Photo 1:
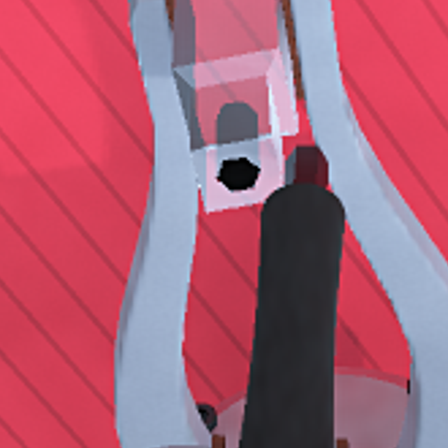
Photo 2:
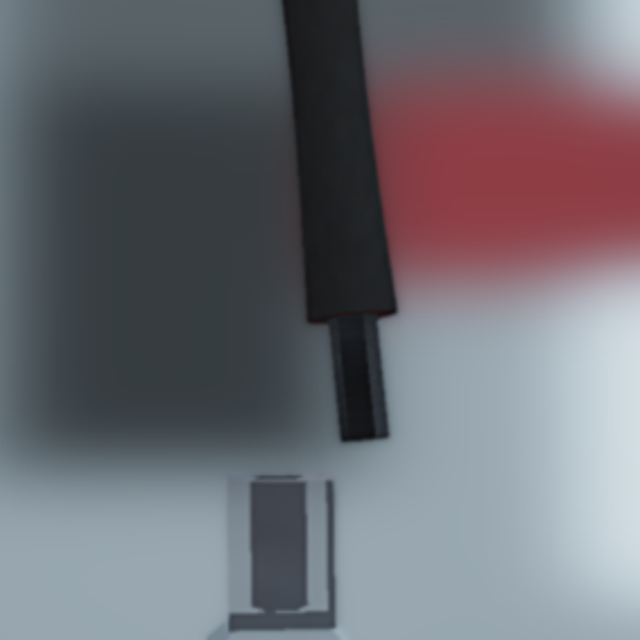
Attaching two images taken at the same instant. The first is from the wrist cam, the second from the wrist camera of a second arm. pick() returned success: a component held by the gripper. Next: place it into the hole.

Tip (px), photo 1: (307, 160)
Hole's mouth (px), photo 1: (238, 174)
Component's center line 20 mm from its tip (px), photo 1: (297, 290)
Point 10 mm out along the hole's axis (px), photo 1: (240, 244)
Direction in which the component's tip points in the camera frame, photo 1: [0.06, -0.34, 0.94]
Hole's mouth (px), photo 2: (278, 477)
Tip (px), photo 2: (365, 441)
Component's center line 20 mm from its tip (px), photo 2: (337, 174)
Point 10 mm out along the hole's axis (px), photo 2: (276, 335)
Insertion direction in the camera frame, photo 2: [0.01, 1.00, -0.03]
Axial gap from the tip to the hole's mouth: 0.0023 m
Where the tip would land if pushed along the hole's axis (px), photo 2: (365, 473)
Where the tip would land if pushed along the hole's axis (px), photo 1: (305, 146)

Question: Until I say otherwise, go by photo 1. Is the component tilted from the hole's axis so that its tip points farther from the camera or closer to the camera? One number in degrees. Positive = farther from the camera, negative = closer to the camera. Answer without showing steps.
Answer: 6

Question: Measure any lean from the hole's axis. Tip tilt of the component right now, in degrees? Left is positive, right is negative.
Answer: -5°

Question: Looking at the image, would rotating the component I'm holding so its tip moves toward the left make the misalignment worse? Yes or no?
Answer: No

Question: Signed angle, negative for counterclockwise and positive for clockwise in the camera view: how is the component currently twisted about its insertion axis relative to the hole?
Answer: 13°

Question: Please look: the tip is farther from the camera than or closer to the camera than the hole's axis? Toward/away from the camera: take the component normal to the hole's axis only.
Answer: Closer

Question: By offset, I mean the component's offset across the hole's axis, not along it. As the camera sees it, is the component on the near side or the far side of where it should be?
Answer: the near side

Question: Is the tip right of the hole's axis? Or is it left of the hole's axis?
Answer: Right

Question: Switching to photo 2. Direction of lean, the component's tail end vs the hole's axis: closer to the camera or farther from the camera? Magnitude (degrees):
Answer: 6° farther

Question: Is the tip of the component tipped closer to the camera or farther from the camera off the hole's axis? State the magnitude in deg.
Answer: 6° closer
